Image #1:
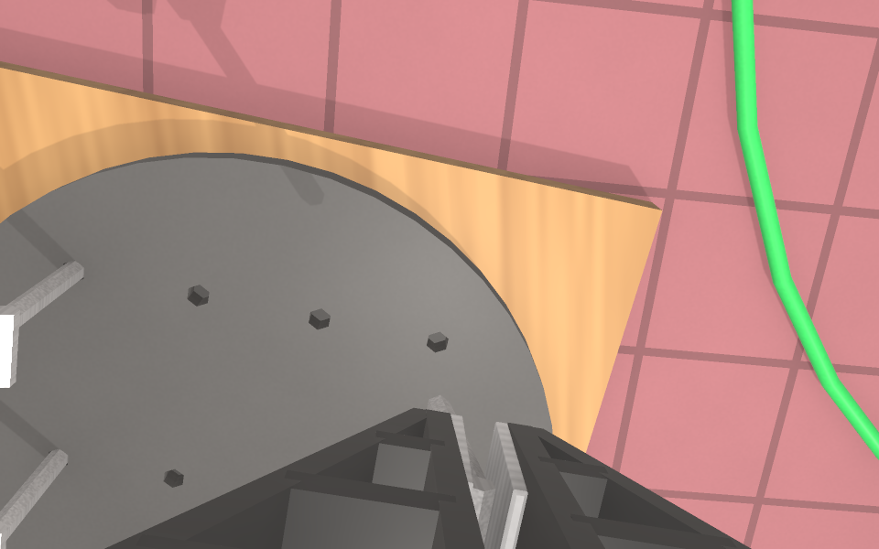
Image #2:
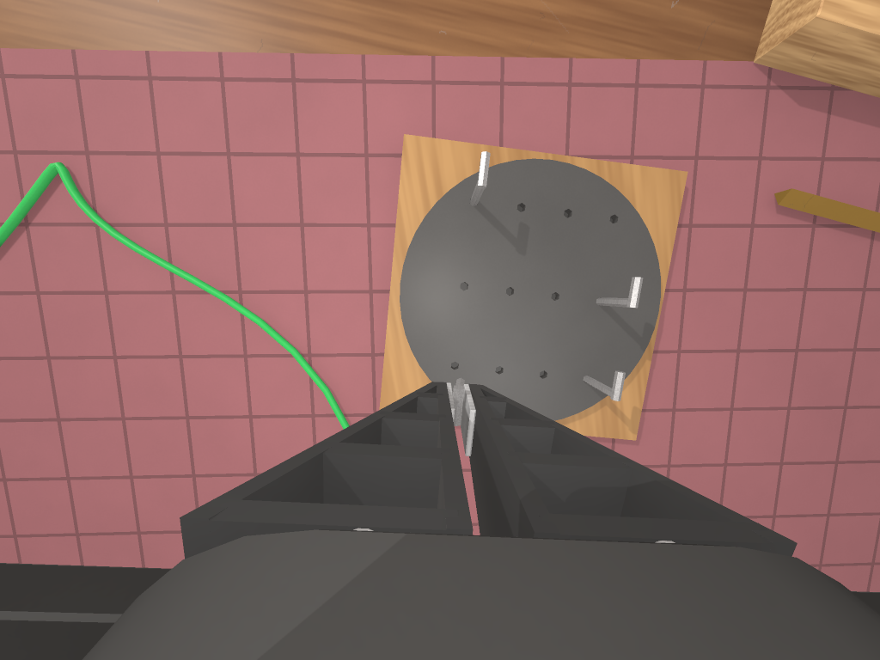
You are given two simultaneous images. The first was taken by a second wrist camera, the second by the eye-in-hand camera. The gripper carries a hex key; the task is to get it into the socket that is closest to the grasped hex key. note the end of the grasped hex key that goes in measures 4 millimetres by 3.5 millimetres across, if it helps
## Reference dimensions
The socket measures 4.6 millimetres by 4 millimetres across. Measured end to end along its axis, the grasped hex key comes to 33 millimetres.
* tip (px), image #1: (437, 405)
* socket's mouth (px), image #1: (437, 342)
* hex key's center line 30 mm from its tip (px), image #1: (475, 493)
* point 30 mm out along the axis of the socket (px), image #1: (441, 414)
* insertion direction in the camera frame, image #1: [-0.02, -0.32, 0.95]
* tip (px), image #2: (460, 381)
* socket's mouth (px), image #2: (454, 365)
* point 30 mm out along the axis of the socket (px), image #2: (459, 382)
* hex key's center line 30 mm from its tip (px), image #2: (456, 416)
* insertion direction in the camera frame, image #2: [-0.03, -0.12, 0.99]
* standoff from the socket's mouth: 28.1 mm
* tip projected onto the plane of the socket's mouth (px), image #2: (456, 366)
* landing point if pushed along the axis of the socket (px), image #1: (434, 339)
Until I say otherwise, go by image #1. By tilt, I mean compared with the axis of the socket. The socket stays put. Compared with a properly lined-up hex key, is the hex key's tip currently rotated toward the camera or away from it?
The tip is rotated 5° away from the camera.
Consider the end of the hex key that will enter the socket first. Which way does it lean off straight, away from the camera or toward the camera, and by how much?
Away from the camera, 5°
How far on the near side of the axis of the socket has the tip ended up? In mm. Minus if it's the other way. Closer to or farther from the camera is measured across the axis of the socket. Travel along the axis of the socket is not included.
0.5
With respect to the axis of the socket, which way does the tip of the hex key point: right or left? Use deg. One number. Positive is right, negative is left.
-8
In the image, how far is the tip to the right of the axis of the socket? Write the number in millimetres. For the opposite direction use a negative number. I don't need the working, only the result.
-0.6
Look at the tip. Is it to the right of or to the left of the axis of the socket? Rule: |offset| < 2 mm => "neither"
neither
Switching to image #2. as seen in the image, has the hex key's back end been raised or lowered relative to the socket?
it's been lowered.
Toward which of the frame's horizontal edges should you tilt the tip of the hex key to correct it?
Toward the bottom edge
